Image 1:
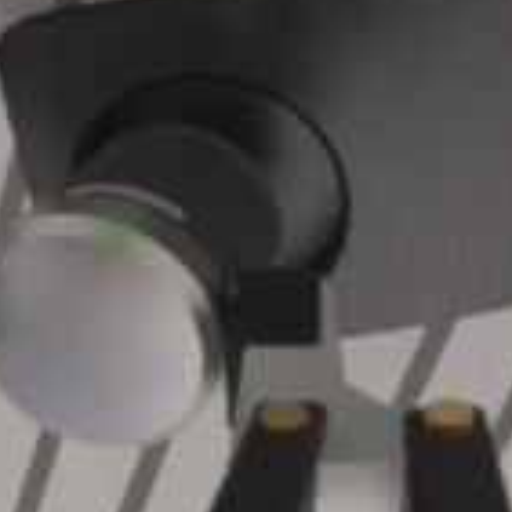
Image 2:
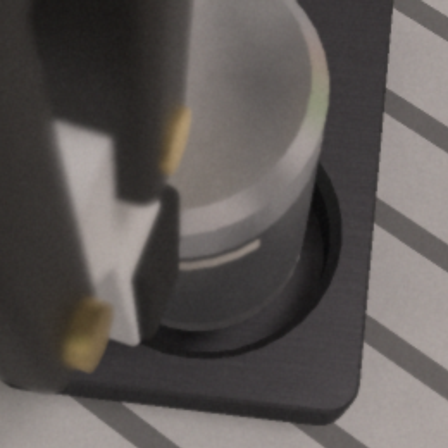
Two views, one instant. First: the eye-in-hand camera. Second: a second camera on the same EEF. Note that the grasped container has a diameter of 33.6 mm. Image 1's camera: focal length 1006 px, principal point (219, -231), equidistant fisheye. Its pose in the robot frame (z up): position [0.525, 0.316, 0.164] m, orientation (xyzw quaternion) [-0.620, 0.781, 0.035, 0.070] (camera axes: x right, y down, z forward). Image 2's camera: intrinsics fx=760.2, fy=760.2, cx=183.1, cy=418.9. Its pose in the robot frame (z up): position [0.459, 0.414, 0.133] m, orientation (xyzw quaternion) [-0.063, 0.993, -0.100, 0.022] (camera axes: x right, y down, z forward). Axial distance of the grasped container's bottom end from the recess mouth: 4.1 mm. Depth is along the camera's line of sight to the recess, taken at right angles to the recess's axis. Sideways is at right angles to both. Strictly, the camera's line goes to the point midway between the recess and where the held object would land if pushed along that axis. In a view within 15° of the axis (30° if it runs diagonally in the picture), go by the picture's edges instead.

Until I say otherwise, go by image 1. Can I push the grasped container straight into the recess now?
No. Tilt the grasped container's tail end 4.8° right, pivoting on its leading end. Then guide it straight in.
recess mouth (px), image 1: (206, 208)
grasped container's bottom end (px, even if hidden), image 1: (181, 218)
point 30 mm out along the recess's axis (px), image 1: (169, 290)
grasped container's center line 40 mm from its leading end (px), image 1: (95, 328)
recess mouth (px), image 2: (205, 228)
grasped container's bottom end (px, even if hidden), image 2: (200, 235)
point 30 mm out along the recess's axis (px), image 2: (205, 128)
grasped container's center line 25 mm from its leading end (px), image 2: (188, 165)
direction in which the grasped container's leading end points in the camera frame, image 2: [0.09, 0.14, 0.99]
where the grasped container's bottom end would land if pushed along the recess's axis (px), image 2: (201, 246)
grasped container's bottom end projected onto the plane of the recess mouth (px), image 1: (185, 209)
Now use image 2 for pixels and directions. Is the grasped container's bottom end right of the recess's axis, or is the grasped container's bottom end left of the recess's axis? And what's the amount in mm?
left, 0.8 mm
